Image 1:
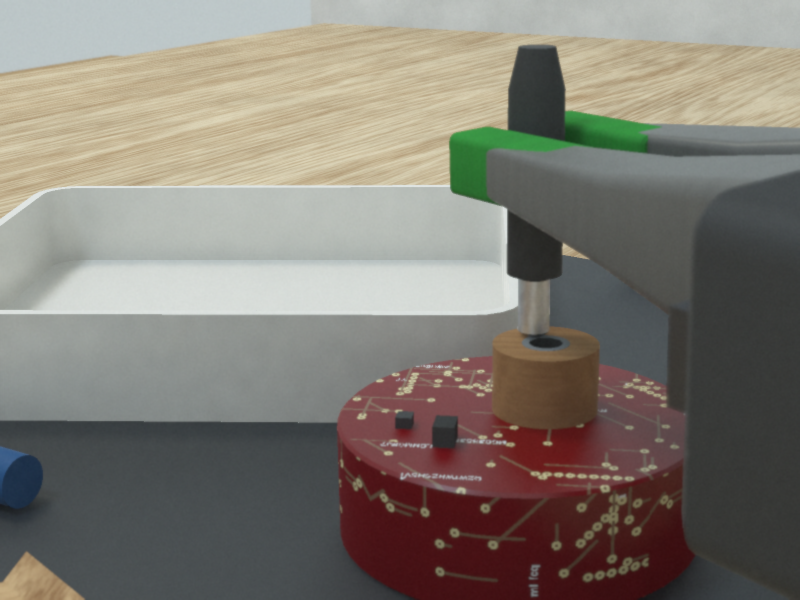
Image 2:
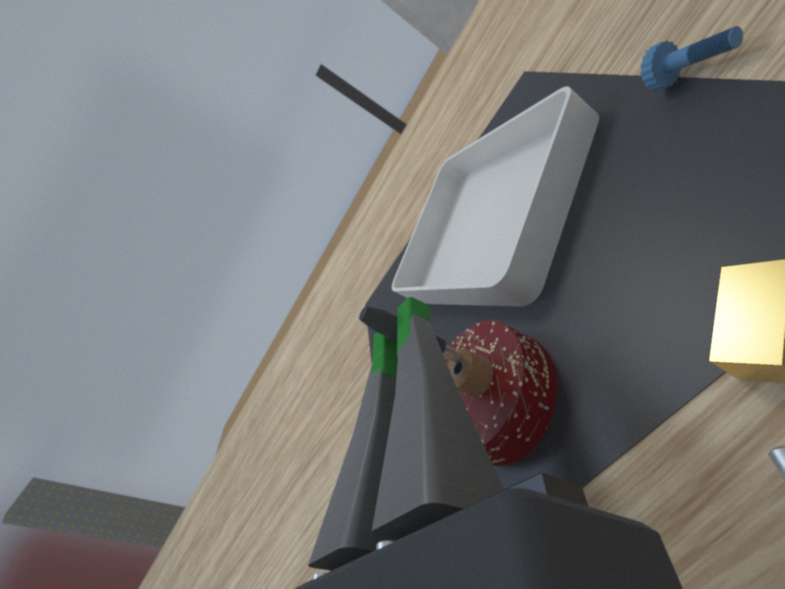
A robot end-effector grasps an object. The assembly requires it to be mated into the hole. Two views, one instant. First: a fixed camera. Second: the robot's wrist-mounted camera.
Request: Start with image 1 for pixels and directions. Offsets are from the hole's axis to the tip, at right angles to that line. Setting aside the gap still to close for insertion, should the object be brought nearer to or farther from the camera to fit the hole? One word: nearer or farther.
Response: nearer
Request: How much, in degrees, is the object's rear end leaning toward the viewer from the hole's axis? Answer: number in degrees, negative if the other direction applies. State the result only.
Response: -1
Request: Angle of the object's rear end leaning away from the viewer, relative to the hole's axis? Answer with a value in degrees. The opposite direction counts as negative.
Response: 1
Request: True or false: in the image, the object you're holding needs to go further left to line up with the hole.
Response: False
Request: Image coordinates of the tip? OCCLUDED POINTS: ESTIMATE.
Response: [533, 333]
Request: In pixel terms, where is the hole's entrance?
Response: [545, 343]
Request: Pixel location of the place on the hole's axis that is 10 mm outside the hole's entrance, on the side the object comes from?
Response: [546, 287]
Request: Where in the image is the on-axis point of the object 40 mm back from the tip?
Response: [536, 104]
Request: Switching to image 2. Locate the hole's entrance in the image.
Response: [458, 368]
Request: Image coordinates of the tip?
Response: [458, 357]
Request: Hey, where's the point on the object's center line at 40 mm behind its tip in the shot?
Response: [383, 322]
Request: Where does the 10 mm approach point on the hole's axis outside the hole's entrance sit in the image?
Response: [440, 360]
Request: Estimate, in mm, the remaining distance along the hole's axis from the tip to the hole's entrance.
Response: 0 mm
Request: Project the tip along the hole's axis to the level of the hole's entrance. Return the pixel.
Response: [459, 358]
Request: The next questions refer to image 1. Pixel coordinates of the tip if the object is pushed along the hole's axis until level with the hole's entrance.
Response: [533, 334]
